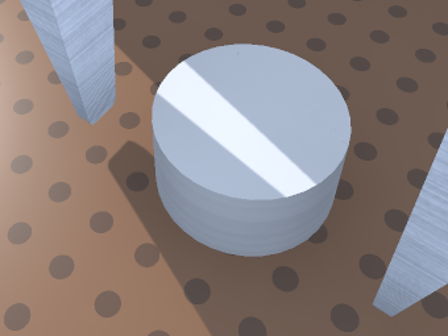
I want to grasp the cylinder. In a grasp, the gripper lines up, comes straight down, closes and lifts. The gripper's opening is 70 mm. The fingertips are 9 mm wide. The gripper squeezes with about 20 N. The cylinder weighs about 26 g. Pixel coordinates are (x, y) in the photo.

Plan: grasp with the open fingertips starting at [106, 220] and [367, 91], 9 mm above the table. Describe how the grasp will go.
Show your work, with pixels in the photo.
Way in: clear.
The fingers overlap it by 13 mm from their tips.
Width at the pads: 40 mm
Once gripped, the pads press on it head-on.
Weight: about 26 g
Center of mass: [246, 144], 0 mm horizontally from the middle of where it's gripped
The pads can hold that.
Answer: It's held firmly, and lifts cleanly.
